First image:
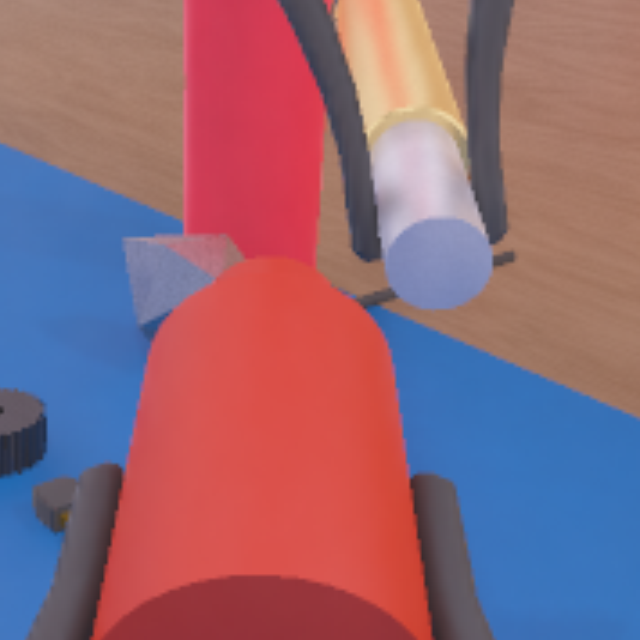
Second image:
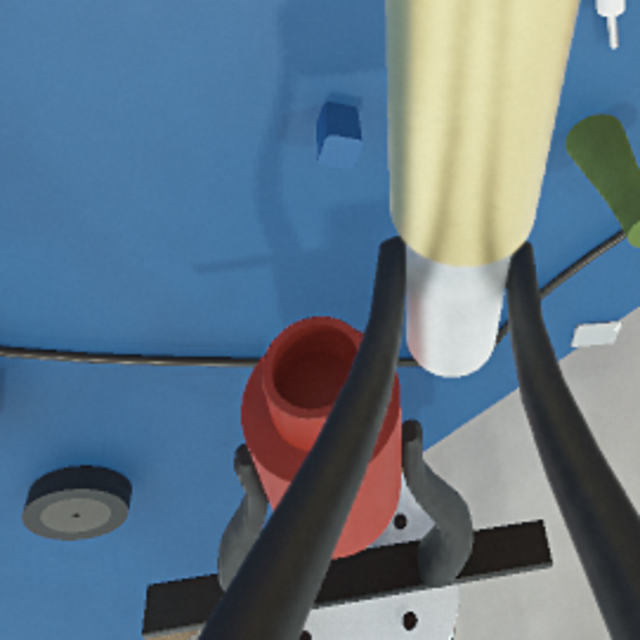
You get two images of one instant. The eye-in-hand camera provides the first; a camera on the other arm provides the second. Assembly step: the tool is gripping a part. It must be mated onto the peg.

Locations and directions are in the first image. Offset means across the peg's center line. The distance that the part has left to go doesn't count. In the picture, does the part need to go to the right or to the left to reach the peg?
It needs to go to the right.
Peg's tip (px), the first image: [439, 264]
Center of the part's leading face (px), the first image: [271, 317]
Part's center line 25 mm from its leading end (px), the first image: [268, 425]
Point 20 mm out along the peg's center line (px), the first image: [456, 337]
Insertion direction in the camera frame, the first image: [0.02, -0.48, 0.87]
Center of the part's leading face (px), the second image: [315, 365]
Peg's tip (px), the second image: [450, 332]
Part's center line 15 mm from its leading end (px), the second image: [321, 398]
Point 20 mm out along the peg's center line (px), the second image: [446, 381]
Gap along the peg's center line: 11.7 mm
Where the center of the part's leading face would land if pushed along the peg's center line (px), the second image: [310, 335]
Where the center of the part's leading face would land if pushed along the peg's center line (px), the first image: [272, 276]
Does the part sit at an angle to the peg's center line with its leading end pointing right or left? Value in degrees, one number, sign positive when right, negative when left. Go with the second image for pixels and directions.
0
